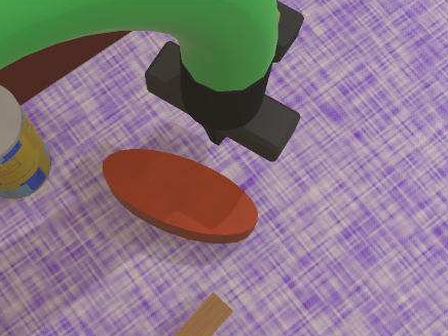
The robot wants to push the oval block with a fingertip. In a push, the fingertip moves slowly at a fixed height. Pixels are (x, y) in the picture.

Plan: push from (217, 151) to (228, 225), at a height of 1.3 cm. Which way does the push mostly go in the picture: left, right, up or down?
down

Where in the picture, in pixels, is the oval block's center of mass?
(179, 197)

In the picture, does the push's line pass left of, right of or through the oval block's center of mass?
Right of it

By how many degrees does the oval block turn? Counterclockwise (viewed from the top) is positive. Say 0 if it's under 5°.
-28
